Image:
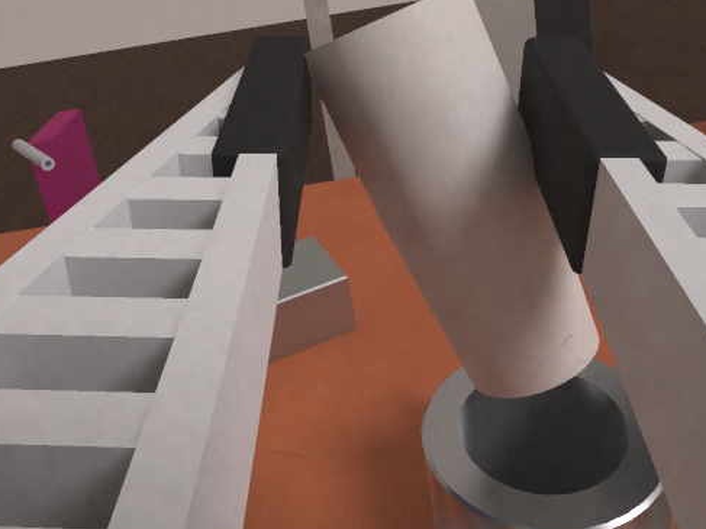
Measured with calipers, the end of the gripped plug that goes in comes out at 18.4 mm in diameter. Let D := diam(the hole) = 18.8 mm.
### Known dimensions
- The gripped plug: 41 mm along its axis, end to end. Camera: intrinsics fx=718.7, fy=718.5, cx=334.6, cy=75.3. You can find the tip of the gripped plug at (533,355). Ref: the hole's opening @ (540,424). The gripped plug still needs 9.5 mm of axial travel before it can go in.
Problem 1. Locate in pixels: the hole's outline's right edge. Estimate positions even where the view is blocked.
(627,426)
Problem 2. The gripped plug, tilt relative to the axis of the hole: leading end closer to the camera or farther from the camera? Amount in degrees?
closer, 10°
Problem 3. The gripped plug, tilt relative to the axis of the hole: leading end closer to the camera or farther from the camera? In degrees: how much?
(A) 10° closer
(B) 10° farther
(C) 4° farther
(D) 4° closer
A
